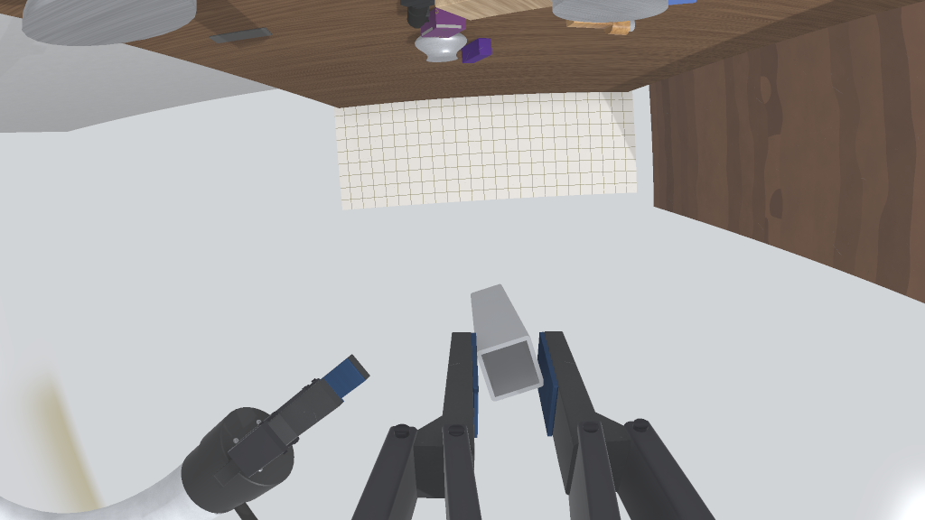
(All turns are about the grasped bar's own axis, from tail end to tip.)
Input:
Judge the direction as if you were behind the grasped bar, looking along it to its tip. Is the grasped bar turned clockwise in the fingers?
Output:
No
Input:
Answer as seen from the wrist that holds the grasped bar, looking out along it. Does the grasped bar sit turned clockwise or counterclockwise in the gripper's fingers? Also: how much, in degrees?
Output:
18 degrees counterclockwise
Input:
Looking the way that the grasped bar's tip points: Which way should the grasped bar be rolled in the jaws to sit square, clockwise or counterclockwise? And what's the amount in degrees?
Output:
18 degrees clockwise
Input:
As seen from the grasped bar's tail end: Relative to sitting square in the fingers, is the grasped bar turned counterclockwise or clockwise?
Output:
Counterclockwise
